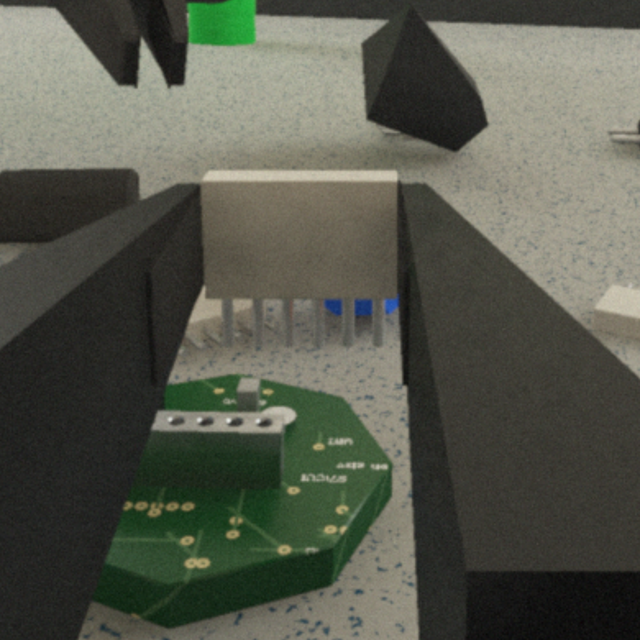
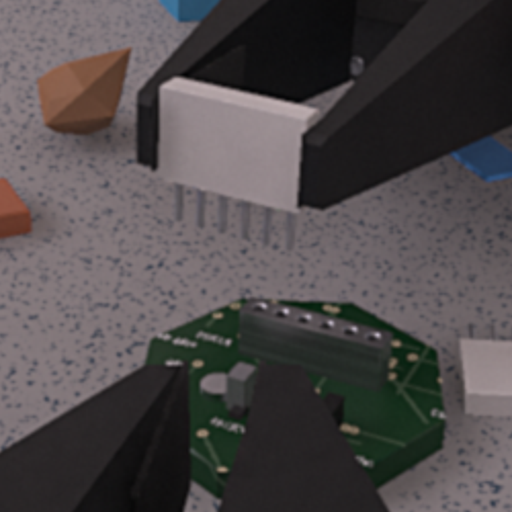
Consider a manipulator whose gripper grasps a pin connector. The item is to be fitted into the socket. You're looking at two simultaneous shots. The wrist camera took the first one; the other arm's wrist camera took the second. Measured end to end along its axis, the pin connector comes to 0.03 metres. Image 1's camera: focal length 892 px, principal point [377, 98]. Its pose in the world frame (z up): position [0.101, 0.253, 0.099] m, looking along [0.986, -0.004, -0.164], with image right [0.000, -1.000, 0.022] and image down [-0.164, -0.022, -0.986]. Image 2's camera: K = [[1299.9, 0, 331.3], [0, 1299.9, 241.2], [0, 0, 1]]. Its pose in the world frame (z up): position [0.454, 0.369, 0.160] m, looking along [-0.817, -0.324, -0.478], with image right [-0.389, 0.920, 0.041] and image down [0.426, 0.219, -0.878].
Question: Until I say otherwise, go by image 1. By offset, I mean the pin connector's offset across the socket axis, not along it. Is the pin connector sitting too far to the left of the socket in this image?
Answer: No
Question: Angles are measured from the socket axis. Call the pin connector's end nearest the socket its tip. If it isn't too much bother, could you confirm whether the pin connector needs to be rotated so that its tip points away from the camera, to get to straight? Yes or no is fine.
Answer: No
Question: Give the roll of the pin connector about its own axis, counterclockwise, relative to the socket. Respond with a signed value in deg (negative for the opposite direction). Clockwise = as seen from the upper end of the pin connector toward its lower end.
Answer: 0.0
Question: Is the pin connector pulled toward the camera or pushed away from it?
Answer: pulled
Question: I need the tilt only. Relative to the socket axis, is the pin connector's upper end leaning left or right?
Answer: Left
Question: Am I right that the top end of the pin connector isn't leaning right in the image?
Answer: Yes
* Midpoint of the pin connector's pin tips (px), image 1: [303, 344]
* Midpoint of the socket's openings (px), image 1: [191, 421]
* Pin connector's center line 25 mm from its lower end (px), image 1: [301, 204]
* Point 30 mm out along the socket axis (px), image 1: [189, 255]
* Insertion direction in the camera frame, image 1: [-0.02, 0.99, 0.16]
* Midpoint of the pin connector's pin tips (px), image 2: [232, 234]
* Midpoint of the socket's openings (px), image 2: [315, 321]
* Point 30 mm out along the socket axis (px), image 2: [320, 190]
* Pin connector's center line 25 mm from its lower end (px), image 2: [237, 120]
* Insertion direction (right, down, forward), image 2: [-0.04, 0.88, 0.48]
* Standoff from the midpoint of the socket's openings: 15.1 mm
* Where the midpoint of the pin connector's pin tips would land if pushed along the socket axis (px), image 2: [232, 297]
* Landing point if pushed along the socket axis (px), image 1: [302, 426]
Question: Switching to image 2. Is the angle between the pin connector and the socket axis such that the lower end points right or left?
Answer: Left
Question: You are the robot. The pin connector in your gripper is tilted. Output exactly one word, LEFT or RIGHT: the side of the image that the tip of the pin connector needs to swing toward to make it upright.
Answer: RIGHT
